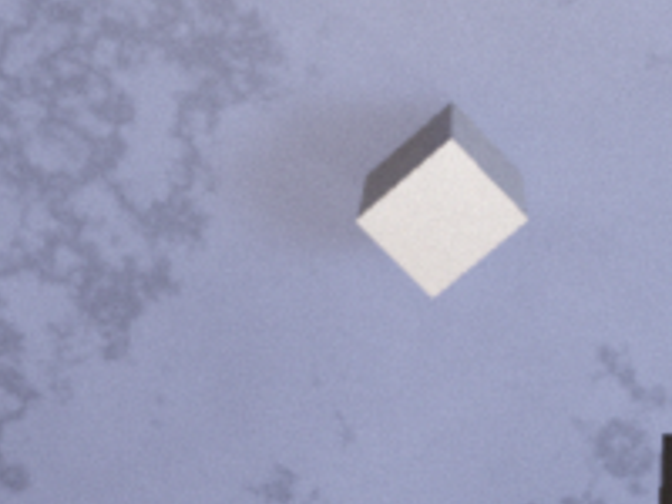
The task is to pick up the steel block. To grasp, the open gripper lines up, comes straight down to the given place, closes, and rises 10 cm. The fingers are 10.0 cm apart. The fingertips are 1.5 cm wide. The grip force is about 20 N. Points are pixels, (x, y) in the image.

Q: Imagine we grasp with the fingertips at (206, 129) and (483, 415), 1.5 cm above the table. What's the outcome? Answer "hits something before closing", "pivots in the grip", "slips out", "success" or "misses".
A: misses
